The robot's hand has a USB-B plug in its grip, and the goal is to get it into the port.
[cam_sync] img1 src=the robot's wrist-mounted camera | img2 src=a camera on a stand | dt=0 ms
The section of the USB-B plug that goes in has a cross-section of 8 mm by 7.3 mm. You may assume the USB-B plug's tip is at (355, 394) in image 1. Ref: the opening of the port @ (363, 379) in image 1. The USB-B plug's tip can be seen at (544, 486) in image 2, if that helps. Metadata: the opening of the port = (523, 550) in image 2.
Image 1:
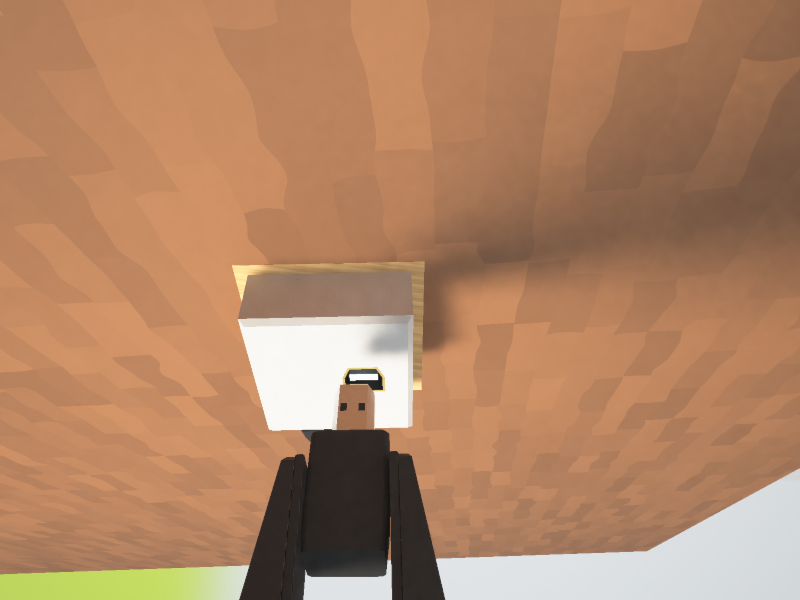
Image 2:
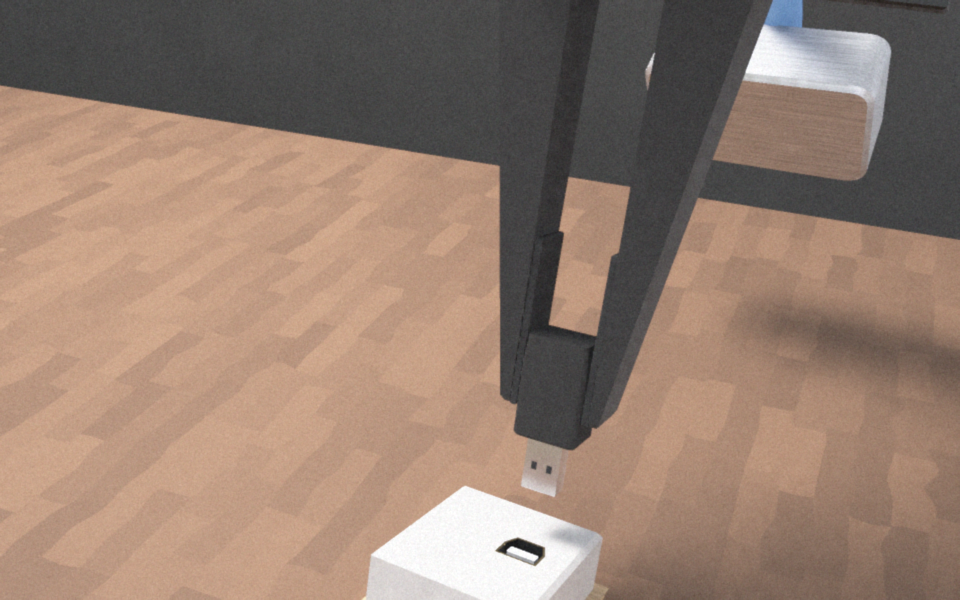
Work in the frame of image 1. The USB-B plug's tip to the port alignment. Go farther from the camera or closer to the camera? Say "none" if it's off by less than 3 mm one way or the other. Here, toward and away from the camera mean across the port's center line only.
farther
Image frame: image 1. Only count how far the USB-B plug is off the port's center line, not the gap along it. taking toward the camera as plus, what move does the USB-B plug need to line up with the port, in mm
-9.4 mm
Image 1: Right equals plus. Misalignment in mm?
-1.7 mm
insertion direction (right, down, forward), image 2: [-0.14, 0.96, 0.25]
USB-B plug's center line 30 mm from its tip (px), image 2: (564, 356)
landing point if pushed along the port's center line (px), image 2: (536, 531)
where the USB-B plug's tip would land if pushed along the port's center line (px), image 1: (356, 352)
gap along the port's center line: 11.1 mm
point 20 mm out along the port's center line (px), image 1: (361, 457)
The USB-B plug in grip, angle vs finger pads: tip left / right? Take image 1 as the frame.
right
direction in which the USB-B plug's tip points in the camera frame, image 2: [-0.12, 0.96, 0.24]
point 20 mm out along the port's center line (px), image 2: (537, 464)
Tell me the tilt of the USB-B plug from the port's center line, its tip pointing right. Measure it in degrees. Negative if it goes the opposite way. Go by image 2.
+1
